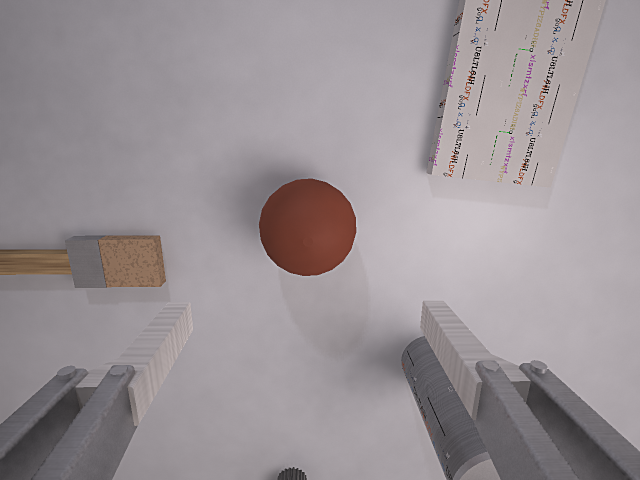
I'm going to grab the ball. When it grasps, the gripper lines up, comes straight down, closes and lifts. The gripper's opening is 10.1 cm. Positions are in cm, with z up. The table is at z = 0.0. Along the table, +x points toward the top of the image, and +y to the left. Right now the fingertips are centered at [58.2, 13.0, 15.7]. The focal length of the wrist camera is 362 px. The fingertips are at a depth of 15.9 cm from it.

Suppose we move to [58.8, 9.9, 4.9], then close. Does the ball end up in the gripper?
No.

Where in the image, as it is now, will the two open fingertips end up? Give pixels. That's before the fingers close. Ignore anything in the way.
[281, 233] and [420, 233]

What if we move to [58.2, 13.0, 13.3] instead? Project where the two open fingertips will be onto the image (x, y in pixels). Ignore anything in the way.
[206, 294] and [407, 292]

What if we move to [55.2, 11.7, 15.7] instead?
[227, 374] and [443, 372]

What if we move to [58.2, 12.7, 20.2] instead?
[158, 387] and [472, 383]
